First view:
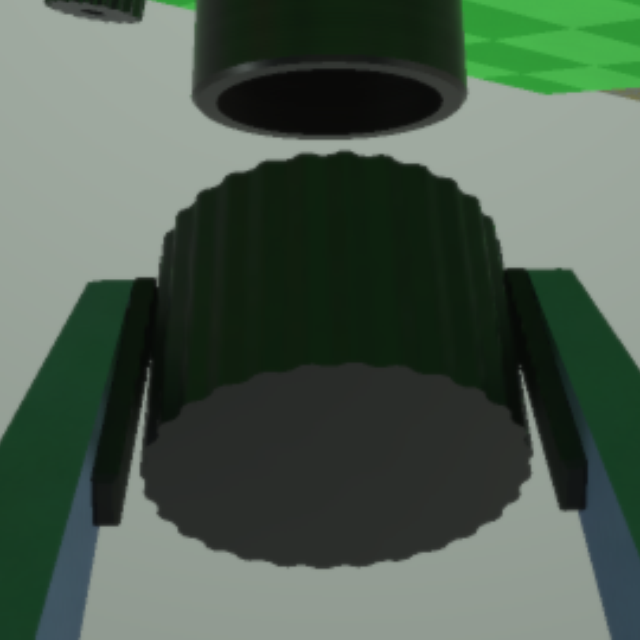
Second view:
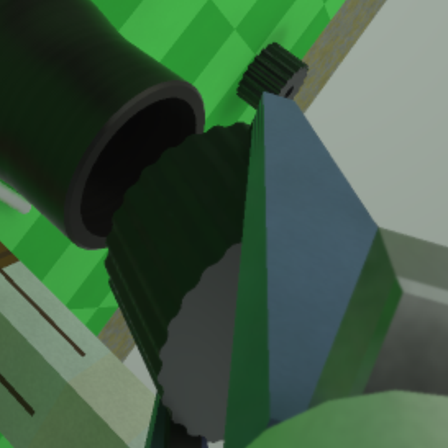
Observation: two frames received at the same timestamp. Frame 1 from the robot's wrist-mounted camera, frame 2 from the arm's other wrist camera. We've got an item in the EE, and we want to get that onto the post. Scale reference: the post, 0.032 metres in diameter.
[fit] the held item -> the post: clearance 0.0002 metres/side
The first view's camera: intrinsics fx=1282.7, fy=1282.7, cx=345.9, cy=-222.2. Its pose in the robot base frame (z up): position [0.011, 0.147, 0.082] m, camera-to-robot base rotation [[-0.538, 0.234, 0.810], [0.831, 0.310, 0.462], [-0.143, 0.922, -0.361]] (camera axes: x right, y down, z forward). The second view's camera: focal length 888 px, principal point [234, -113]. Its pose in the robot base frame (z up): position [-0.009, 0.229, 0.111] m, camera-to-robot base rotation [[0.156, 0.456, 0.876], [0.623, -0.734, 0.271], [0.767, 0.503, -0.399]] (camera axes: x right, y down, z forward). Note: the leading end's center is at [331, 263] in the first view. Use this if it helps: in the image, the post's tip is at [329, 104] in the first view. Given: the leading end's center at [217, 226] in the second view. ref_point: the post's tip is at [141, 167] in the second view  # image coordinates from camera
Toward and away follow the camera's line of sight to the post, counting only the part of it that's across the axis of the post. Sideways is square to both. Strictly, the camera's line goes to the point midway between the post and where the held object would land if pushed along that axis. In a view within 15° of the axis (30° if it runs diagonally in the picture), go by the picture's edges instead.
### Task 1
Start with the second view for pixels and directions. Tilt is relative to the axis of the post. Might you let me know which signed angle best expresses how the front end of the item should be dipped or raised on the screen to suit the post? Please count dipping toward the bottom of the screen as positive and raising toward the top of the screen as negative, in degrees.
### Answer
+12°
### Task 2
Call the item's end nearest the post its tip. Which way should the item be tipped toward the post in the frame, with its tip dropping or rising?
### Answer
dropping
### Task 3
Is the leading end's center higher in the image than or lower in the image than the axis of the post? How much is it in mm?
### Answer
higher, 0.1 mm
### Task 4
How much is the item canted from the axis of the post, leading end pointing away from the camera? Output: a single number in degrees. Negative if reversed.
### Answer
+22
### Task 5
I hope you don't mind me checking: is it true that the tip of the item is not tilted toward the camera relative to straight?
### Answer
Yes
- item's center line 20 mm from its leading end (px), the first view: [336, 445]
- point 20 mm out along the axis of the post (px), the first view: [331, 287]
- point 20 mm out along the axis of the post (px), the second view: [229, 236]
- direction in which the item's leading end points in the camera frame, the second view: [-0.42, -0.28, 0.86]
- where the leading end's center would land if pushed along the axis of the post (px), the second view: [142, 166]
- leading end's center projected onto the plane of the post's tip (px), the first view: [330, 104]
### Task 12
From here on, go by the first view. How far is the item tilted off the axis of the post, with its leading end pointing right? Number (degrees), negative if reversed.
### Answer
-1
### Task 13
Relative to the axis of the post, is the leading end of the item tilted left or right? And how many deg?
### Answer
left, 1°
